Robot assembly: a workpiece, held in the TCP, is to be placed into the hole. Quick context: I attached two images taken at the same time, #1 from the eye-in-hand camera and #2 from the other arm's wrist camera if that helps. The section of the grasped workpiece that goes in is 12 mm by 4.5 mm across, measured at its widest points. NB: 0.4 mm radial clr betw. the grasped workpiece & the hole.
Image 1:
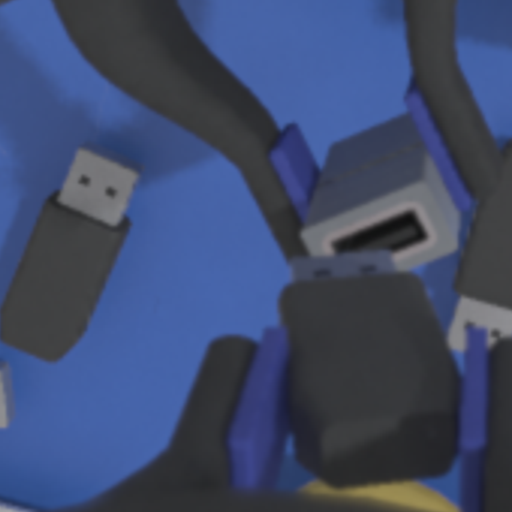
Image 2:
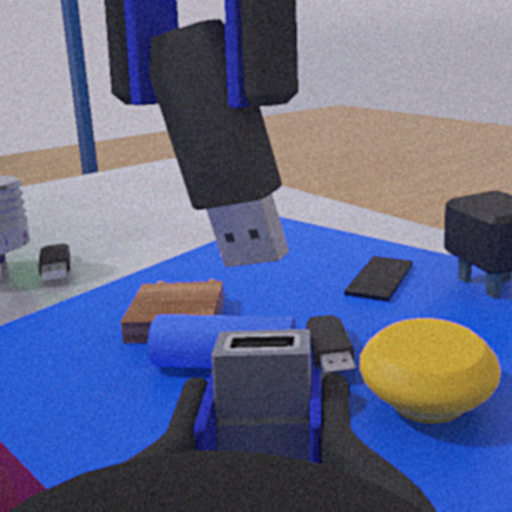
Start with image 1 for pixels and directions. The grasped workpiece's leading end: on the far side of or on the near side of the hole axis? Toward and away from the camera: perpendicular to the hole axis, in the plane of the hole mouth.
near side

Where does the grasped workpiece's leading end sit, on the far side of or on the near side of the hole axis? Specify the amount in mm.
near side, 5.0 mm

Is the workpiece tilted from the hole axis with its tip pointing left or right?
left

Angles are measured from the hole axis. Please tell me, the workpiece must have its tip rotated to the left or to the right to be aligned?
To the right.

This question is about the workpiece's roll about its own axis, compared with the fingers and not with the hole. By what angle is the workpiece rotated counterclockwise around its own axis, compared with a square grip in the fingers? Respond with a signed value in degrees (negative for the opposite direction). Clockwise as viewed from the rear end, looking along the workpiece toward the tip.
+1

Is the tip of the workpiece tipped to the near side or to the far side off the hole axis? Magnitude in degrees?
far side, 9°

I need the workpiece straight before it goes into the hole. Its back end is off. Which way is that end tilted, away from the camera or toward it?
Toward the camera.

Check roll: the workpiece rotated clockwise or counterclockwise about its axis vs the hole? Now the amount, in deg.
clockwise, 24°

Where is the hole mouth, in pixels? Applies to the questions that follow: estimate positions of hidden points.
[379, 240]

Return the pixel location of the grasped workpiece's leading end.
[340, 271]

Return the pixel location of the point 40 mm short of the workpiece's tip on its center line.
[384, 435]

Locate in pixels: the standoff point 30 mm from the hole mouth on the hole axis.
[355, 363]

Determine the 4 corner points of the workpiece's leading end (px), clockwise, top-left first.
[289, 257], [390, 248], [390, 284], [290, 293]

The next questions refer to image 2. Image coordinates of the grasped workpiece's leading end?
[256, 260]

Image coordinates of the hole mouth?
[262, 342]

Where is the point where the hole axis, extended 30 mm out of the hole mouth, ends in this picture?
[257, 195]

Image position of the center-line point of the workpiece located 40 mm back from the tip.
[190, 45]

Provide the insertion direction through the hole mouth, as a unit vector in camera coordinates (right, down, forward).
[0.01, 0.98, 0.18]

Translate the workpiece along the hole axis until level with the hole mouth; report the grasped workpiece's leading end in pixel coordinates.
[260, 356]

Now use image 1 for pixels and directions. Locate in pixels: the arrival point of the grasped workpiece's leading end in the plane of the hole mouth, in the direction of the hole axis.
[357, 201]

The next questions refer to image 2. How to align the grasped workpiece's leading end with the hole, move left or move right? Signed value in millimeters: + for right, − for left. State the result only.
+0.5
